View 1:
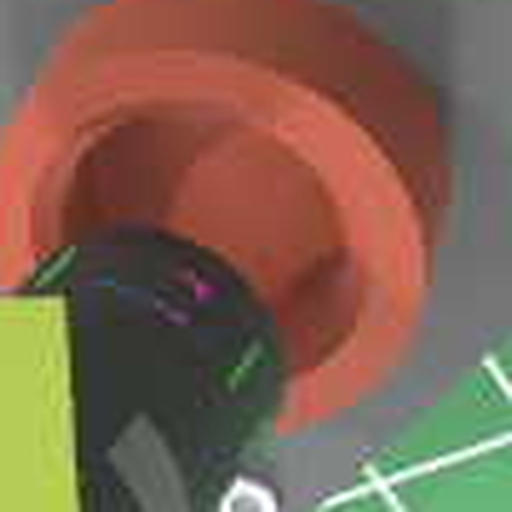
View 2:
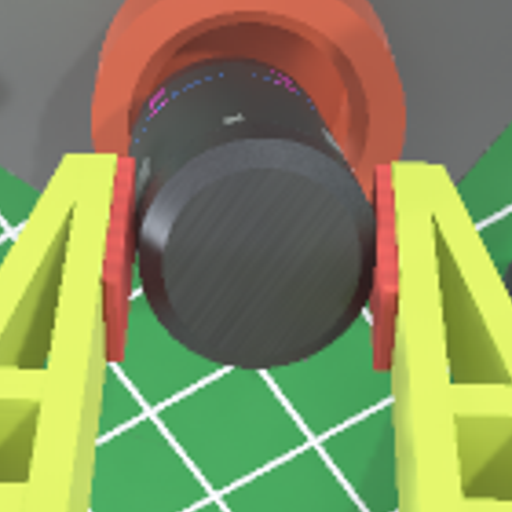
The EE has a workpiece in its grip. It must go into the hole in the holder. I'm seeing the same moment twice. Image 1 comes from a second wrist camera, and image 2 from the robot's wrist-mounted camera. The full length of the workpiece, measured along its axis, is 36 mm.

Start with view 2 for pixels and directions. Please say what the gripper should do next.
Tilt the workpiece's back end 4.4° left and 7.6° away from the camera, pivoting on its leading end. Shift the workpiece 2.5 mm right and 0.8 mm away from the camera. Then push it straight in.
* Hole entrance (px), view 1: (195, 252)
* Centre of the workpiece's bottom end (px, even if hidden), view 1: (162, 336)
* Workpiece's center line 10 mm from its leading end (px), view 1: (108, 405)
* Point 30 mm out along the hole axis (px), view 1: (84, 498)
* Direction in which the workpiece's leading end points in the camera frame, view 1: [0.46, -0.48, 0.75]
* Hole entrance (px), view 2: (248, 124)
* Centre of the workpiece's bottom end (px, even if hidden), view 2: (226, 147)
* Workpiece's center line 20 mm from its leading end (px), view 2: (244, 205)
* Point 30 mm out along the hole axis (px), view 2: (256, 249)
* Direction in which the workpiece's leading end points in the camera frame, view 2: [-0.08, -0.23, 0.97]
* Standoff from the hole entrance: 7.8 mm
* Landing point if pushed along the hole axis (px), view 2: (225, 119)
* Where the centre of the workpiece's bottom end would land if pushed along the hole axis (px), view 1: (188, 279)
